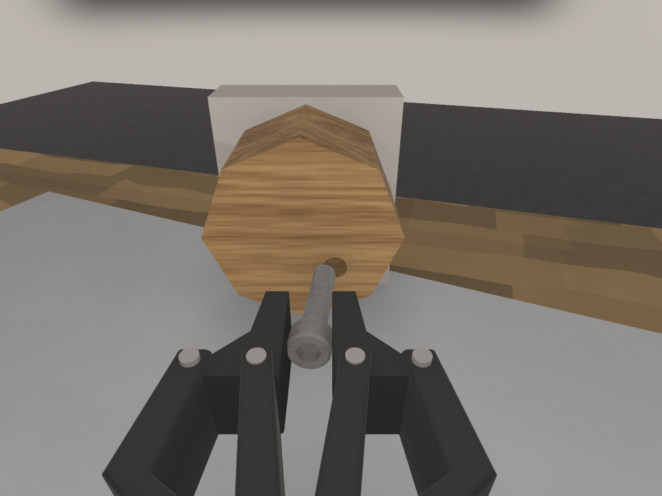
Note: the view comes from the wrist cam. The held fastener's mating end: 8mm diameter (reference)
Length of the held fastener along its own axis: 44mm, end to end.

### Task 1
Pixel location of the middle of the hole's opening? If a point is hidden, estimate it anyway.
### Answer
(334, 267)

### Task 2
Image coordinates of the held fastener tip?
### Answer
(324, 273)

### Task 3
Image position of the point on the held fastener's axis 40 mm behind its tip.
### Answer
(310, 343)

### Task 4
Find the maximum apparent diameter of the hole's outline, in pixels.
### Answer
24 px

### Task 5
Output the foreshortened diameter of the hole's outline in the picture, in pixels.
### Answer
20 px

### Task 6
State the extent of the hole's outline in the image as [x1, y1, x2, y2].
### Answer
[322, 257, 347, 277]

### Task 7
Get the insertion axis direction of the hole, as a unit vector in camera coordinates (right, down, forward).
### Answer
[0.00, -0.52, 0.85]

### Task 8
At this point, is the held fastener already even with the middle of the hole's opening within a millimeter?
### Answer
yes

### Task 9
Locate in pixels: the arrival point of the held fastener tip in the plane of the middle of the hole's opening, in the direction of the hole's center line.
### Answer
(324, 272)

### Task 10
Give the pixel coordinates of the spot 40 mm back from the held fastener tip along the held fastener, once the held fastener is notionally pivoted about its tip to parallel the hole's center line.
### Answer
(322, 355)

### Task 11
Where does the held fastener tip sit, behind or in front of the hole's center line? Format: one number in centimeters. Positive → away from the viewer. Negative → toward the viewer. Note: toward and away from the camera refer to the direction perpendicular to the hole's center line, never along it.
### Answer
0.22

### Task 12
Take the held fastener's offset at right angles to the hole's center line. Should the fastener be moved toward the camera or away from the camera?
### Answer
toward the camera

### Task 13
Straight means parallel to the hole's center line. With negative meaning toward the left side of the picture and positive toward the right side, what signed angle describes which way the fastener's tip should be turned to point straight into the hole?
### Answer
-5°

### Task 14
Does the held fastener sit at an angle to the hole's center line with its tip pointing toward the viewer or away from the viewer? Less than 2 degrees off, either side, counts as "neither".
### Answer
away

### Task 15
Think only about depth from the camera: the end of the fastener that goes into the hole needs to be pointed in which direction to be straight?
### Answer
Toward the camera

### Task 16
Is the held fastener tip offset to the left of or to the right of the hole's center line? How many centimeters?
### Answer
left, 0.36 cm
